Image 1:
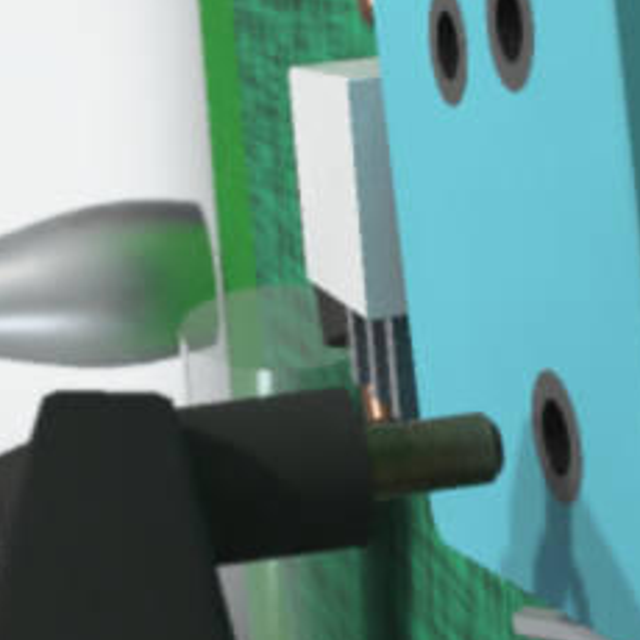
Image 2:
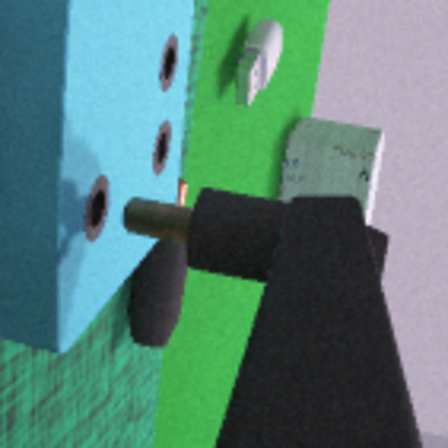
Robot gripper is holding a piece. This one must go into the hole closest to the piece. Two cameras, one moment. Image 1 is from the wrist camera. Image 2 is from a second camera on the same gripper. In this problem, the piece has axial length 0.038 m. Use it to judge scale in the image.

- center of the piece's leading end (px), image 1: (495, 446)
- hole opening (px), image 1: (556, 437)
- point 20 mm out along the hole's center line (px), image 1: (295, 472)
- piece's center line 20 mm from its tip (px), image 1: (234, 481)
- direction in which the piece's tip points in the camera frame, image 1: [0.99, -0.12, 0.07]
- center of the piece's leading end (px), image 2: (126, 213)
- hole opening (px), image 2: (97, 208)
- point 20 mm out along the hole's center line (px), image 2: (226, 234)
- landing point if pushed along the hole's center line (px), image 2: (97, 207)
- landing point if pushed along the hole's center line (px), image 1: (555, 438)
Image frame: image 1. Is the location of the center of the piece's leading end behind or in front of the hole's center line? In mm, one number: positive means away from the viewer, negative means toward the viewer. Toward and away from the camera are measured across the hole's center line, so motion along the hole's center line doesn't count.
0.2
